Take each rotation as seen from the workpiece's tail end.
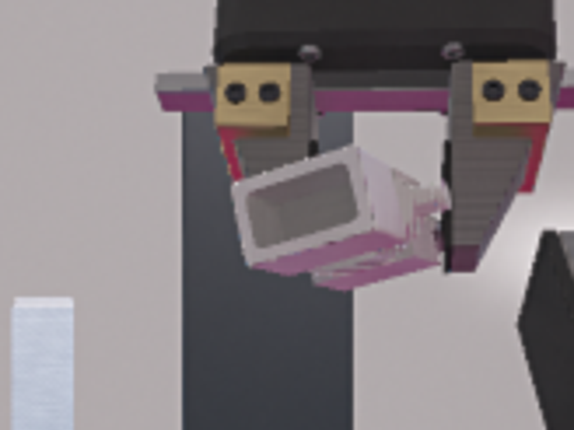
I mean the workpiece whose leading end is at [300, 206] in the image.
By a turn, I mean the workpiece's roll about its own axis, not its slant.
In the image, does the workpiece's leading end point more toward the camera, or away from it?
toward
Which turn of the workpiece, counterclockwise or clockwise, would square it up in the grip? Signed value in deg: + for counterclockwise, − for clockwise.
14
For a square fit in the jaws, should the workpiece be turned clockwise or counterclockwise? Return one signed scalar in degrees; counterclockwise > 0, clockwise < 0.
14
